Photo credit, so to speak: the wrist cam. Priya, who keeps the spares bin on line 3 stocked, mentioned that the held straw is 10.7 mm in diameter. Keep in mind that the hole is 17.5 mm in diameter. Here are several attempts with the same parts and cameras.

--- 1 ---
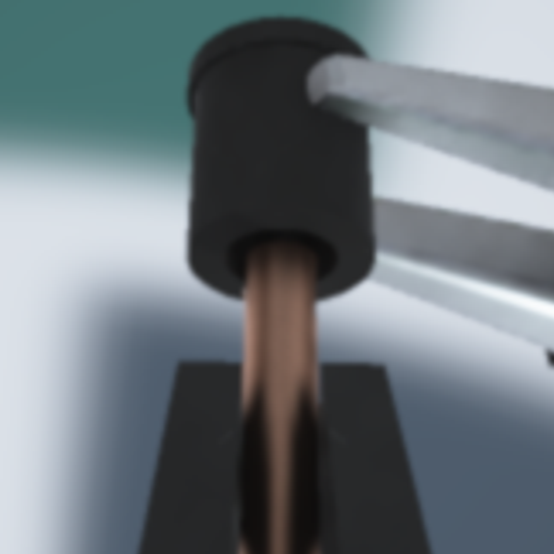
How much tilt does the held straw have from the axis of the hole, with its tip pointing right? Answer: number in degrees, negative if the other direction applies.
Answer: 0
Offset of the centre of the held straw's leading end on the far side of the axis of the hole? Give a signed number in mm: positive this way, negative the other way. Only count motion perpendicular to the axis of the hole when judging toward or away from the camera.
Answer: 0.0
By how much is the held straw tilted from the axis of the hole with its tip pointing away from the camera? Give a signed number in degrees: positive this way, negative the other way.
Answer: 0
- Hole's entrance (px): (281, 259)
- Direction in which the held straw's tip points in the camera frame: [0.02, -0.89, 0.46]

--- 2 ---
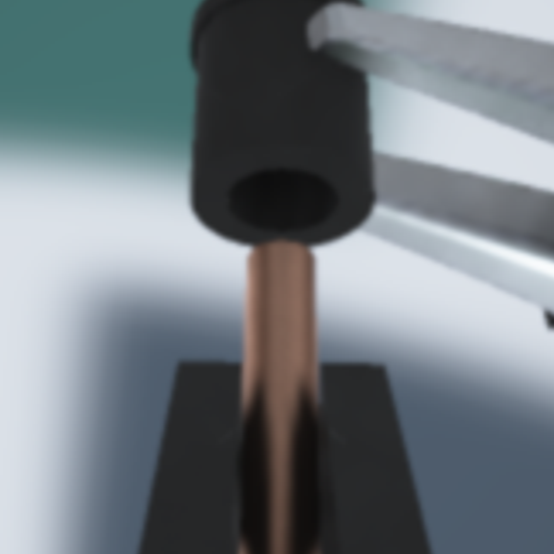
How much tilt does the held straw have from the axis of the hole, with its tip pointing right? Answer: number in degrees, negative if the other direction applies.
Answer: 0
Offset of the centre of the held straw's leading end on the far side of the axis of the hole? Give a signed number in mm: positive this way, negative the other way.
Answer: 1.8
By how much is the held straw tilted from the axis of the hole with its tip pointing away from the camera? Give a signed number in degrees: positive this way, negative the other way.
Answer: 0
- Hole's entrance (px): (282, 201)
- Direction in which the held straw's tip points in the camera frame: [0.02, -0.89, 0.46]

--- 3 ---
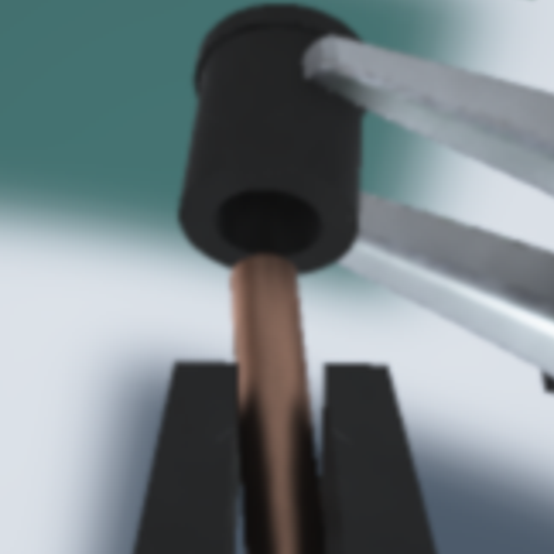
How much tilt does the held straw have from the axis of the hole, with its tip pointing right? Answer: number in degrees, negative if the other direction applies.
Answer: -8
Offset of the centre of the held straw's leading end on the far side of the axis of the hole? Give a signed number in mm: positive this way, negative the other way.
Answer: 2.1
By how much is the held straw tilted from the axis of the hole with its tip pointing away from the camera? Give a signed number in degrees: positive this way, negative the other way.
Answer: 7
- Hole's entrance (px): (268, 224)
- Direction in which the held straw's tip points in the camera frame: [-0.05, -0.78, 0.63]

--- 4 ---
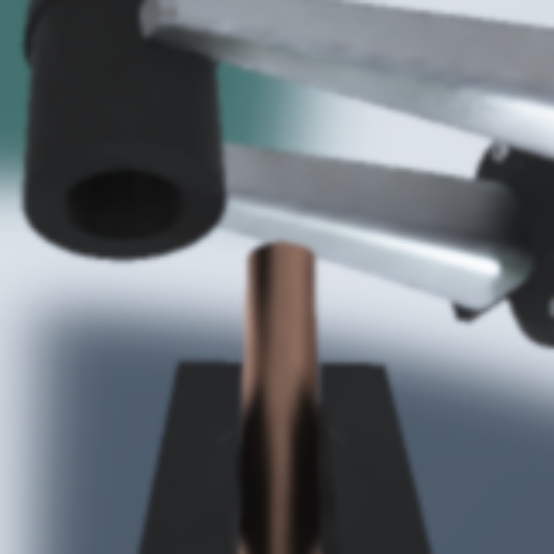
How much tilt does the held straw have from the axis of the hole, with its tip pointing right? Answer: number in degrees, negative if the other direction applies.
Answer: 5
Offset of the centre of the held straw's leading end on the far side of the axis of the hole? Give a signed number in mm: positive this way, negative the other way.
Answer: 14.2
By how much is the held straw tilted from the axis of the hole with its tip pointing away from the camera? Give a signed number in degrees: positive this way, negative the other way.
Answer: 0
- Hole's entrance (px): (124, 206)
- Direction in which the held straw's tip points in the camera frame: [0.02, -0.89, 0.46]

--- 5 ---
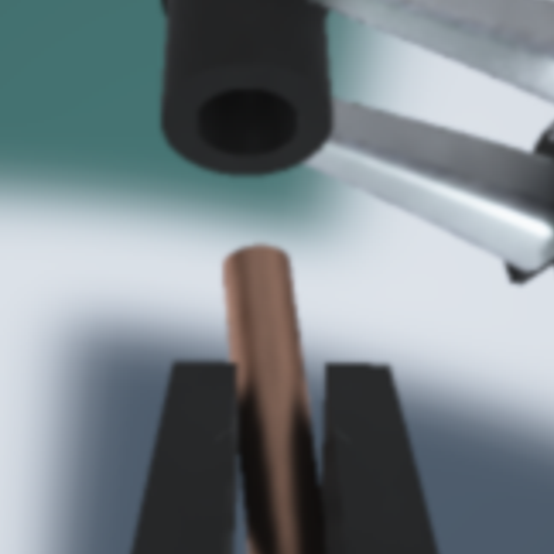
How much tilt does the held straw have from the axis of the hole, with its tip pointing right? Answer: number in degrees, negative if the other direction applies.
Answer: -5
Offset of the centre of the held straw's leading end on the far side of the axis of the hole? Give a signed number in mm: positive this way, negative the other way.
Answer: 1.4
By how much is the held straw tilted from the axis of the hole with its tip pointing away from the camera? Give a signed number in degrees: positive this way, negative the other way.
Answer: 1
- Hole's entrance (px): (247, 123)
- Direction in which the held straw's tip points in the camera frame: [-0.09, -0.86, 0.51]

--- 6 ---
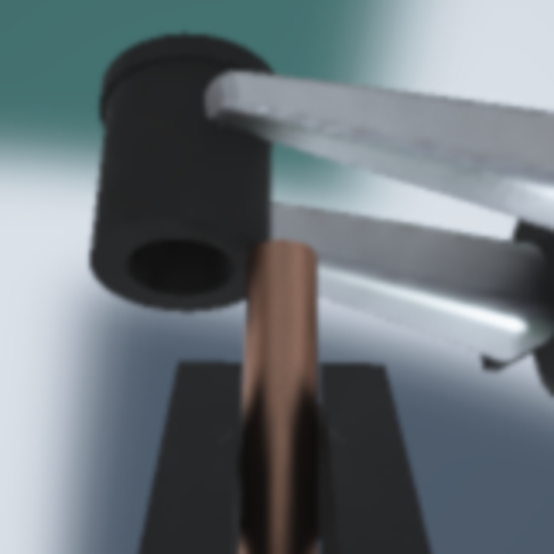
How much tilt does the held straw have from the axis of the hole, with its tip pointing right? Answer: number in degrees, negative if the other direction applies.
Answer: 0
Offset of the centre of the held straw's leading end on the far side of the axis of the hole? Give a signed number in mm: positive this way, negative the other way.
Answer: -7.5
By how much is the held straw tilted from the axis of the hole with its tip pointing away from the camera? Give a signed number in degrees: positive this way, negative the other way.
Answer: -2
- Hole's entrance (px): (179, 268)
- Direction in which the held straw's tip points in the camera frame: [0.02, -0.90, 0.43]

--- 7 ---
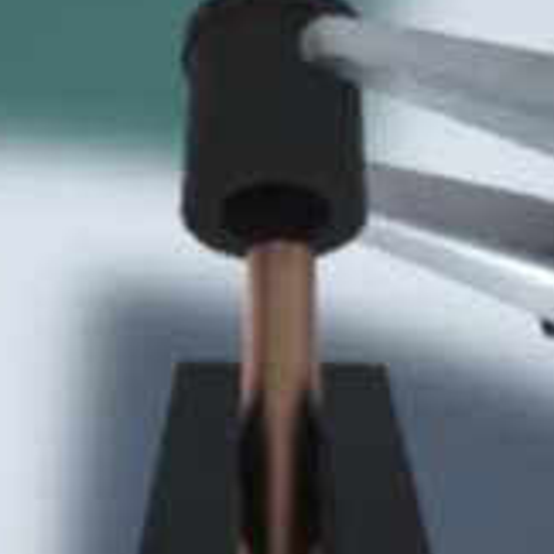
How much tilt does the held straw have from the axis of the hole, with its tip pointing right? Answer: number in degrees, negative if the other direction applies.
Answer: 0
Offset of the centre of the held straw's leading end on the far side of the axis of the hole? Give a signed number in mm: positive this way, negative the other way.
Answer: 1.6
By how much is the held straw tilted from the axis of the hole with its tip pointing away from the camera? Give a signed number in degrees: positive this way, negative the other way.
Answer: 0
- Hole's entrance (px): (274, 215)
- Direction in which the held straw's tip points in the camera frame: [0.02, -0.89, 0.46]

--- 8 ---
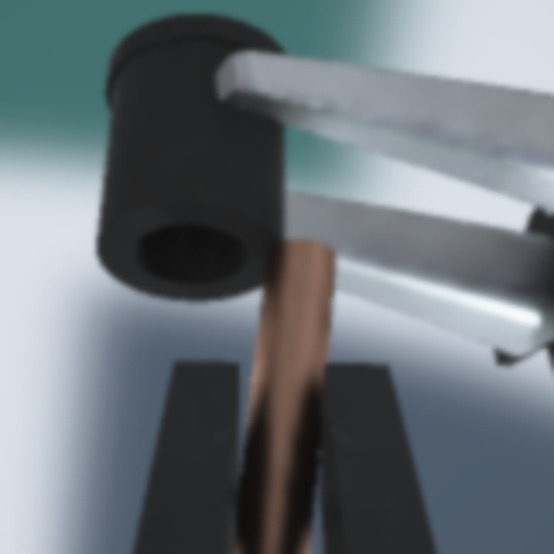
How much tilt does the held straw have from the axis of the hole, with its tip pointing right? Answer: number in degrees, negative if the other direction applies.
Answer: 5
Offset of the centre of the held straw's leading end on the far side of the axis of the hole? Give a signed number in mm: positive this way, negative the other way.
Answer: -1.8
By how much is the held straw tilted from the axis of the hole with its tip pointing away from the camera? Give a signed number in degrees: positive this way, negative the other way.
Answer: -4
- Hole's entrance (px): (190, 255)
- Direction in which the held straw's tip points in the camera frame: [0.11, -0.91, 0.40]
